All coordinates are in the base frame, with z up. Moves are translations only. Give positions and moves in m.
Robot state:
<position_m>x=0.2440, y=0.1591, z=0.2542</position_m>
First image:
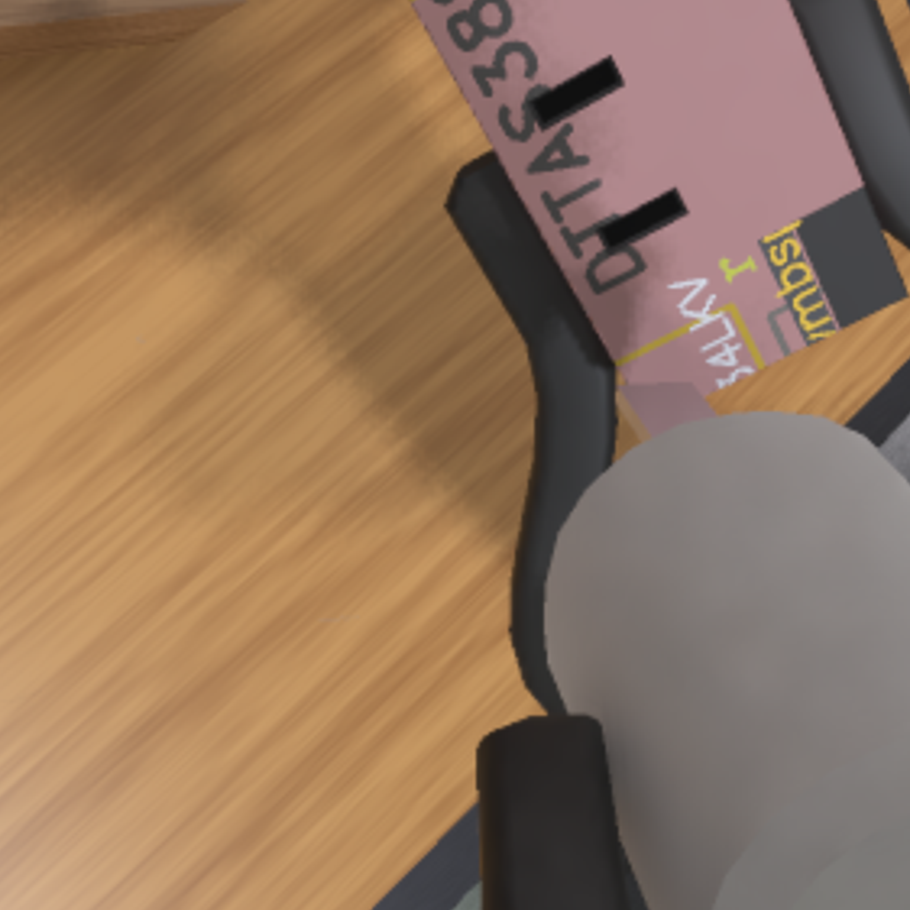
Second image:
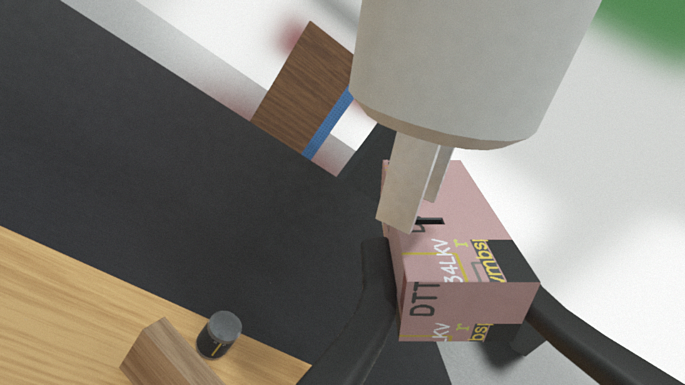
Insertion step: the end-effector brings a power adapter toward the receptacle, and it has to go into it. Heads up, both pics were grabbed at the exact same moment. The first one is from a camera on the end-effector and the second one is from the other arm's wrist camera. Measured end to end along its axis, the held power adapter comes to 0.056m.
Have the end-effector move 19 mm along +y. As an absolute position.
x=0.2440, y=0.1781, z=0.2542
